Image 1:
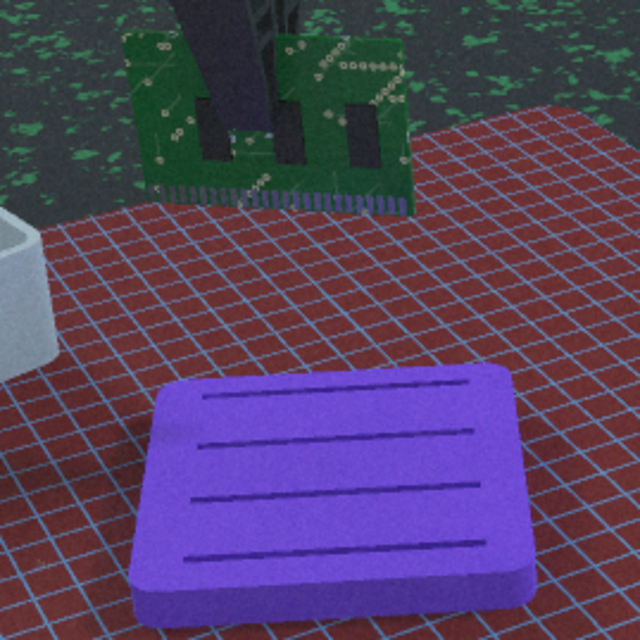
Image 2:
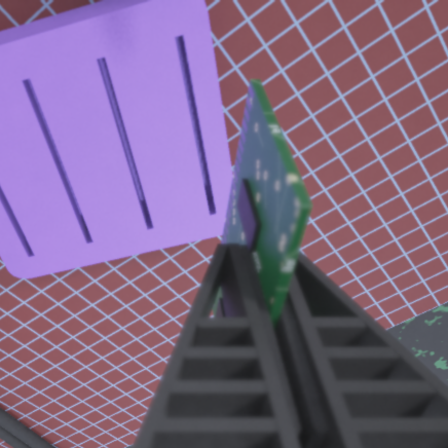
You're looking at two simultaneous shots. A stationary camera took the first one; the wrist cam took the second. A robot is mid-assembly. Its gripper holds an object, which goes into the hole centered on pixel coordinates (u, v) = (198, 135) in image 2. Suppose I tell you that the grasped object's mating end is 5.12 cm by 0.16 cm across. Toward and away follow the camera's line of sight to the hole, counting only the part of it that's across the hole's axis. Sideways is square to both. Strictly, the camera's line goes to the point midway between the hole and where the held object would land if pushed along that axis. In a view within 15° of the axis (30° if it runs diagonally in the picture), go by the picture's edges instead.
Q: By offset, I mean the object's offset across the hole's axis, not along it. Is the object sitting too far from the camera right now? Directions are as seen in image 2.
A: No
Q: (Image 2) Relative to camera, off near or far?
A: Near
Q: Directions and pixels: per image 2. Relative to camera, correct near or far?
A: Far
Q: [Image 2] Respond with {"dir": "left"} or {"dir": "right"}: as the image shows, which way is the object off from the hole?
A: {"dir": "right"}
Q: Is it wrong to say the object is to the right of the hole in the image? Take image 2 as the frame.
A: No
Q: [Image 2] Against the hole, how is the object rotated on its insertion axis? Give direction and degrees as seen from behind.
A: Clockwise 15.7°
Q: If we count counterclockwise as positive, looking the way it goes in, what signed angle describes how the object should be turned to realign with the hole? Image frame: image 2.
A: 15.7°
